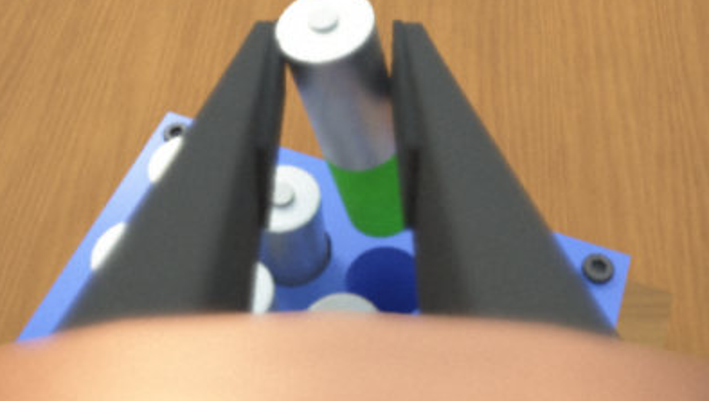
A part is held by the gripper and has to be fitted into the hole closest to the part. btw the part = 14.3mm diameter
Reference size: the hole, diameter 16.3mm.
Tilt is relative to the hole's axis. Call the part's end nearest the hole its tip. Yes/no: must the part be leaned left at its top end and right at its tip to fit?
no
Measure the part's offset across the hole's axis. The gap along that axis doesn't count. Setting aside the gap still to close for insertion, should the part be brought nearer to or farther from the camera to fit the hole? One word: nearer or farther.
nearer
